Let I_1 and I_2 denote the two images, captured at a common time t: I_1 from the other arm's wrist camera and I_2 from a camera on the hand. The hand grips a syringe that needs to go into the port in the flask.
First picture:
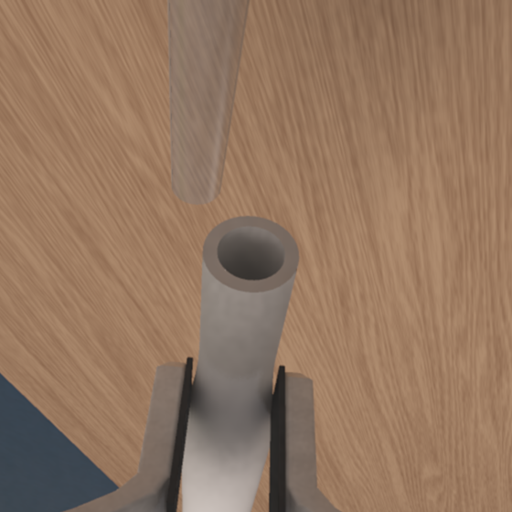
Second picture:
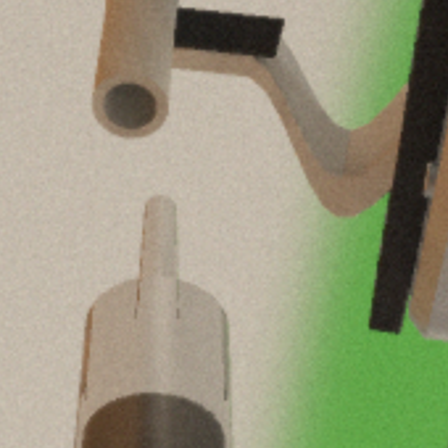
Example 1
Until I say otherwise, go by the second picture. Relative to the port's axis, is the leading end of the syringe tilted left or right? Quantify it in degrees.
1 degree left

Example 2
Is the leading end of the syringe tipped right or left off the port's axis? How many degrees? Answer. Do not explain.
1 degree left

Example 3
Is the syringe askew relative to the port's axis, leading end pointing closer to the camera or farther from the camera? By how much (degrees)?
2 degrees farther

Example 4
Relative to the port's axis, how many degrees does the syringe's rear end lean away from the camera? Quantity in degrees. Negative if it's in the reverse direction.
-2

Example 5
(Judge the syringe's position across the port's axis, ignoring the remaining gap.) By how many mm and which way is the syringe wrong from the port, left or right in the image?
5 mm right

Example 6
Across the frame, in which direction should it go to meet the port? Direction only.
left

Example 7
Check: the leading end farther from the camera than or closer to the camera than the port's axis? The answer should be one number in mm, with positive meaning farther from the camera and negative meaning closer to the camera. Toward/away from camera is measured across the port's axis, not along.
5

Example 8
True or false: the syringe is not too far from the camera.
False
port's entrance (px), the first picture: [251, 252]
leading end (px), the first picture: [196, 185]
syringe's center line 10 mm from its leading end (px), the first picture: [202, 89]
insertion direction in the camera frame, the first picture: [-0.09, 0.59, 0.81]
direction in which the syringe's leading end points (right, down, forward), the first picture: [-0.12, 0.56, 0.82]
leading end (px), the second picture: [160, 208]
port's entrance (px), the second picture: [130, 106]
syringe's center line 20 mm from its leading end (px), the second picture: [157, 314]
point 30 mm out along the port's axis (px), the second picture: [113, 258]
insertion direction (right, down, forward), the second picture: [0.03, -0.75, 0.66]
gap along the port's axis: 14 mm
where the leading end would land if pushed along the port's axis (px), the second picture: [165, 141]
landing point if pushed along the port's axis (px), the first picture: [194, 283]

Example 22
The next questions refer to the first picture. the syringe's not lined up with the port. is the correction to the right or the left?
to the right

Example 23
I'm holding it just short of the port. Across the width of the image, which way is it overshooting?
To the left.
